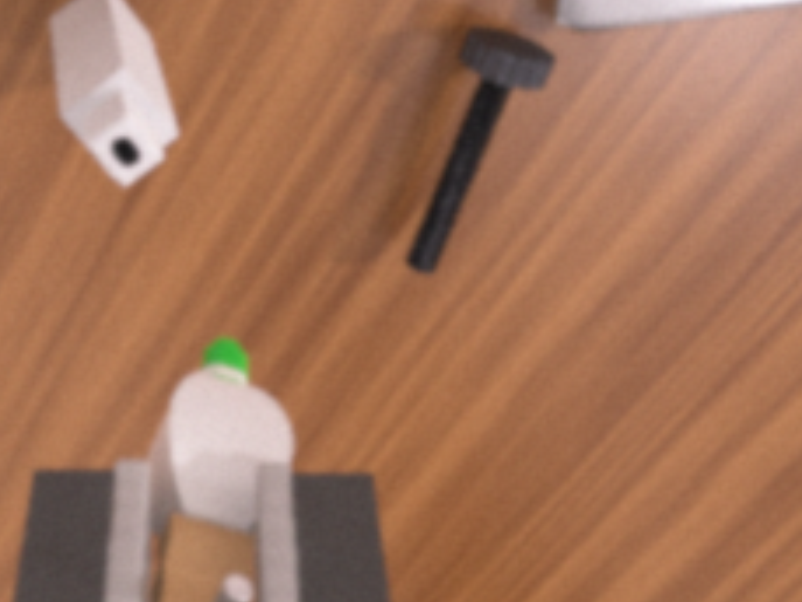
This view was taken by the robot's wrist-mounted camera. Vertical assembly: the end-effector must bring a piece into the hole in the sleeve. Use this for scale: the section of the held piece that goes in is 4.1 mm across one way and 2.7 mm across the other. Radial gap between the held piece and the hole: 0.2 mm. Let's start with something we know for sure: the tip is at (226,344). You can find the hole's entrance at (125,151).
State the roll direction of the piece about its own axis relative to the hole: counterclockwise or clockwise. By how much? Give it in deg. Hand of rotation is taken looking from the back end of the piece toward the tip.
Counterclockwise, 37°
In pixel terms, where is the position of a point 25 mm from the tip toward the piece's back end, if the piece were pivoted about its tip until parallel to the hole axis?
(278,533)
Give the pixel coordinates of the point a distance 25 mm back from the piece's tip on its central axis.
(203,562)
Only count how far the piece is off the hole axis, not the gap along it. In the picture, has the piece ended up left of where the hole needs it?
No
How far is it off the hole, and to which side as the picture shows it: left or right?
5.7 mm to the right
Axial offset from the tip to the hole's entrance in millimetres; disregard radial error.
49.5 mm
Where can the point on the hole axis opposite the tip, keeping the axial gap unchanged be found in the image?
(172,383)
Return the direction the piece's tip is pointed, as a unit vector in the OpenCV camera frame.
[0.10, -0.69, 0.71]
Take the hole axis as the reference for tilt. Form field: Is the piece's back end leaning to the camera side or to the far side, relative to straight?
The back end leans 5° to the far side.
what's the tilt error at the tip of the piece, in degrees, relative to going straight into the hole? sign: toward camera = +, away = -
+5°
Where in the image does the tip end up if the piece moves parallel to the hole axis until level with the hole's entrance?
(165,120)
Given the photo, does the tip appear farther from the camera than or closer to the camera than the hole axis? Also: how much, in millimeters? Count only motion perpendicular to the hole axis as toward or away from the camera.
Closer, 2.8 mm
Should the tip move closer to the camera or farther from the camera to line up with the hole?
Farther
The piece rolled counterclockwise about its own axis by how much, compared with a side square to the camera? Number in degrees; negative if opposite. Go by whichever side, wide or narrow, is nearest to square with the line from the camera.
-15
